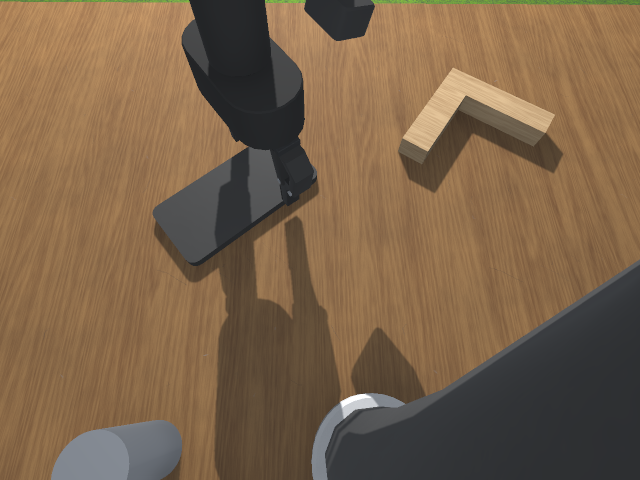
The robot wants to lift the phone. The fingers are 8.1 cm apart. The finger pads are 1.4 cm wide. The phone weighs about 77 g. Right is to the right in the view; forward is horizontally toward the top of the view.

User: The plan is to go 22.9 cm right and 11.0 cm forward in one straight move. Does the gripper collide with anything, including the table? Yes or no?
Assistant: Yes
